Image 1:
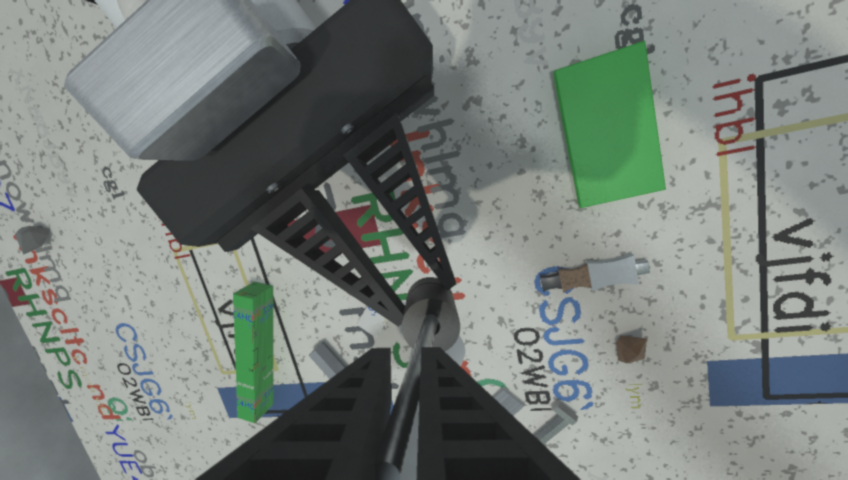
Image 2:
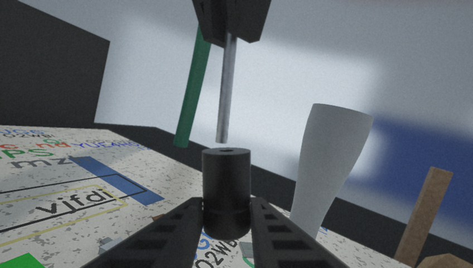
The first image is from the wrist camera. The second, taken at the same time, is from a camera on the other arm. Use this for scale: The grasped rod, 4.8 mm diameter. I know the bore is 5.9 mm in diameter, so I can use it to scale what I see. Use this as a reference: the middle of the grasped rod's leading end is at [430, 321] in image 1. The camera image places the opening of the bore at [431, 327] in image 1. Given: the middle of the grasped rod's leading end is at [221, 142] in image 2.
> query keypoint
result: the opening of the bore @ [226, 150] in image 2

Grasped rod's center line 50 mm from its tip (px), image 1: [404, 409]
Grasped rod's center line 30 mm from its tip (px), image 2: [228, 64]
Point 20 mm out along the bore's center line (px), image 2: [226, 101]
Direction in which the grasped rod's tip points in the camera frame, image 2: [-0.10, 0.98, 0.15]
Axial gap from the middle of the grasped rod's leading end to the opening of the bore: 4 mm
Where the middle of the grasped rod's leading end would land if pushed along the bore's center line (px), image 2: [221, 151]
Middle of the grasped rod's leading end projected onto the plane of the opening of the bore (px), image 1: [430, 317]
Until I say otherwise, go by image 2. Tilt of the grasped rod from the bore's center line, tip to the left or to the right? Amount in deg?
Left, 6°
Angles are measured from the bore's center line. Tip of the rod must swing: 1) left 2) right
2
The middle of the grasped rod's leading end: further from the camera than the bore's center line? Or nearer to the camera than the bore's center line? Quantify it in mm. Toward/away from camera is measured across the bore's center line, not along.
Nearer, 3 mm
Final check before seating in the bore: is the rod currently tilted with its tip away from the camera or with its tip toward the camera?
It is tilted with its tip 4° away from the camera.
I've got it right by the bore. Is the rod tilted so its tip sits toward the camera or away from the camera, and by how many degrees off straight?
Tip away from the camera, 4°
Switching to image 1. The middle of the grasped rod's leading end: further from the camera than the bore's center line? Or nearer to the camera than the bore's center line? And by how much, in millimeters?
Nearer, 3 mm
